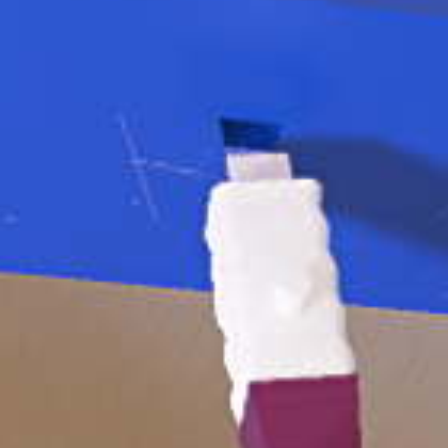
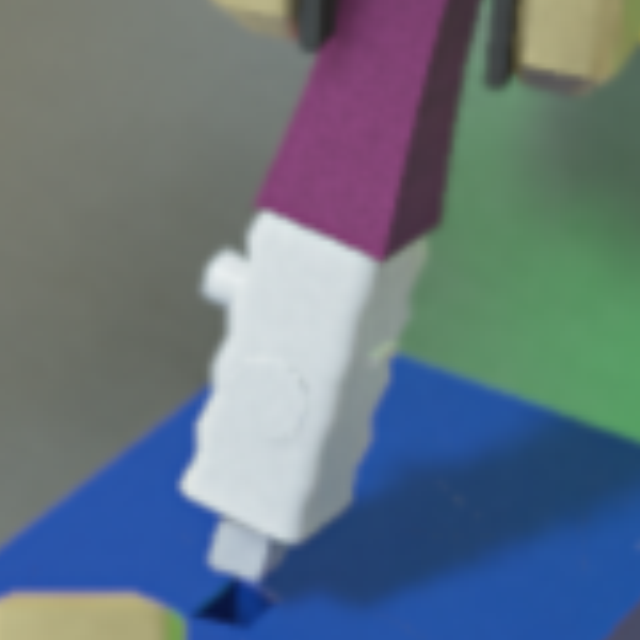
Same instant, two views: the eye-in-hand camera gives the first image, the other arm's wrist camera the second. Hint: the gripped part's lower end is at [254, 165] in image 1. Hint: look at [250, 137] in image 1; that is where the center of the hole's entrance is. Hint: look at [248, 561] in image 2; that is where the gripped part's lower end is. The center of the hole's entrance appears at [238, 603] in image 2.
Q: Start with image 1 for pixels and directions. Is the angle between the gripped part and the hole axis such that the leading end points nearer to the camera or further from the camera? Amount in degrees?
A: Nearer, 8°
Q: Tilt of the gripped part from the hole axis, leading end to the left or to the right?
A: Left
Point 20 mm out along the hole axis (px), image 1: [251, 314]
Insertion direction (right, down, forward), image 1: [-0.03, -0.78, 0.63]
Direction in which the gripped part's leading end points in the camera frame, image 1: [-0.16, -0.85, 0.51]
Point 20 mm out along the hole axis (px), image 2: [263, 325]
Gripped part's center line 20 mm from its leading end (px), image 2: [331, 275]
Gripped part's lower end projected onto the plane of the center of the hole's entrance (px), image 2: [245, 601]
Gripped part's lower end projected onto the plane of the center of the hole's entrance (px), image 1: [254, 139]
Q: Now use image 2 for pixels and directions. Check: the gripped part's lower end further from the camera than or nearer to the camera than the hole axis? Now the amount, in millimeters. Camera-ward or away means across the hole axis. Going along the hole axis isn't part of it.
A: Further, 0.3 mm
